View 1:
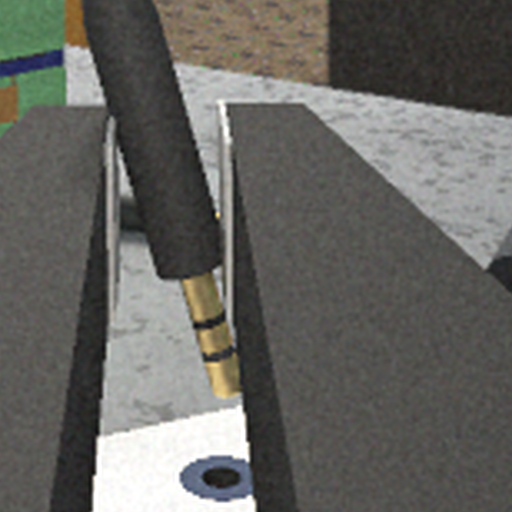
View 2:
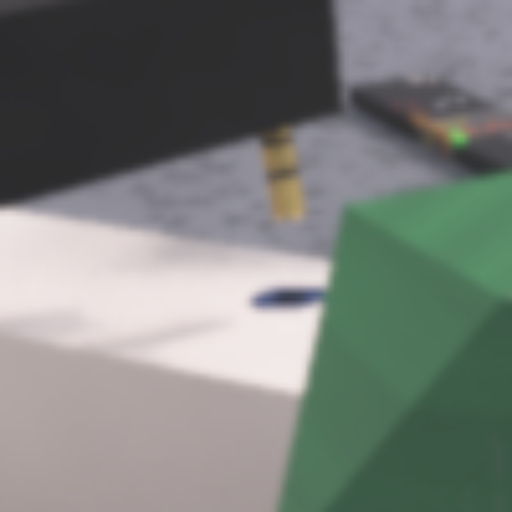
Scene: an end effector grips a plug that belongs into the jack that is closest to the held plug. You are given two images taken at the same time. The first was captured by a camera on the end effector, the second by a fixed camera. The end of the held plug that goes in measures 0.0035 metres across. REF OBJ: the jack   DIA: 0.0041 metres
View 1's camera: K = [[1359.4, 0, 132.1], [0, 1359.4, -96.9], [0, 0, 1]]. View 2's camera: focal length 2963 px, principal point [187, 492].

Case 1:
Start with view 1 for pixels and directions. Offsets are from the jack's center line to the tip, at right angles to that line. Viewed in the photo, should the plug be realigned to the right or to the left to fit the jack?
Left

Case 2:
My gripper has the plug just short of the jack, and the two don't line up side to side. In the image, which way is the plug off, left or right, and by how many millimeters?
Right, 1.0 mm

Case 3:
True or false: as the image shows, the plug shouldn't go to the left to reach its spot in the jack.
False

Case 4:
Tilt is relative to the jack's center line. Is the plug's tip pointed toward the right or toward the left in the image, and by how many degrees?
Toward the right, 15°
